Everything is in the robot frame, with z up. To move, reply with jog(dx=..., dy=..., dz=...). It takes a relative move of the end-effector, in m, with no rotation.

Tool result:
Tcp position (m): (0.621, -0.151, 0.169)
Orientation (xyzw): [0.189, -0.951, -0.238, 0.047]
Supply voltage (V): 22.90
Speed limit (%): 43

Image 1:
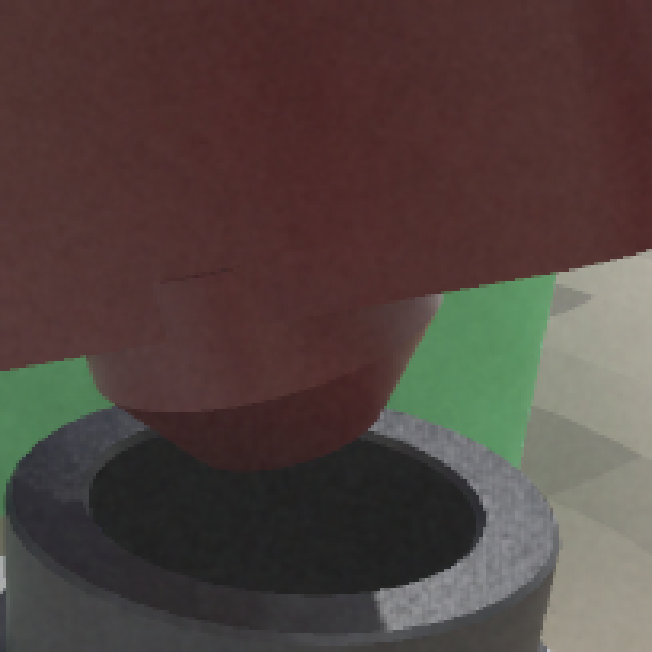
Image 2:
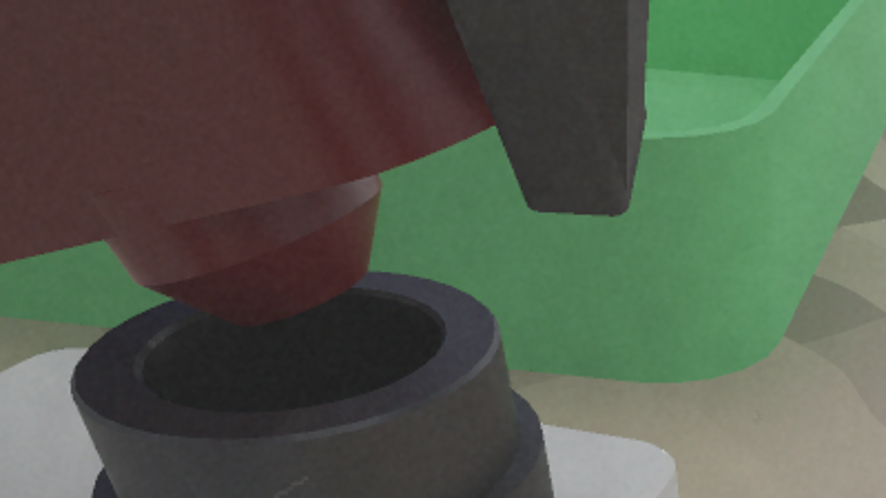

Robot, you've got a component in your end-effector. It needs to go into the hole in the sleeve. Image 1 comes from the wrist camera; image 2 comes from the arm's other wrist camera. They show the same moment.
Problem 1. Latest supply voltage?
22.90 V
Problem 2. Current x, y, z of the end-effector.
(0.621, -0.151, 0.169)
